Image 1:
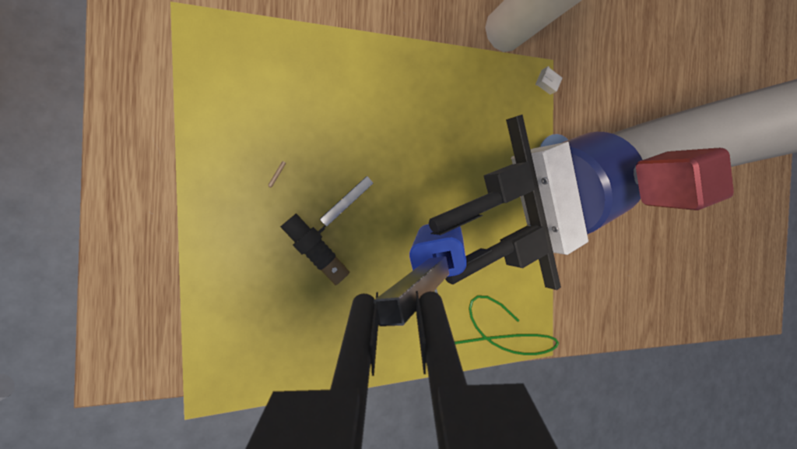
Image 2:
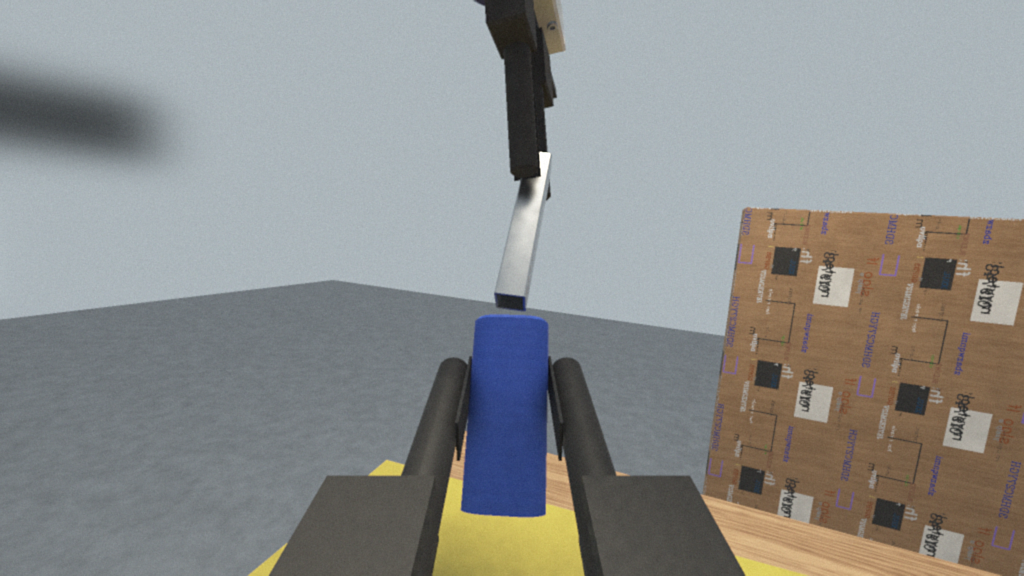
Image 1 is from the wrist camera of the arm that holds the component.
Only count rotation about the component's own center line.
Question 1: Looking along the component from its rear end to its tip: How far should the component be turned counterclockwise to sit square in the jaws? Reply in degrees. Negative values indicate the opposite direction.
-11

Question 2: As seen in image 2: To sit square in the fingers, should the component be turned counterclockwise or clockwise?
counterclockwise

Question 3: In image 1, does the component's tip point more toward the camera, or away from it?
away

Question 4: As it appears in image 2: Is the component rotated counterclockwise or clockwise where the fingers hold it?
clockwise
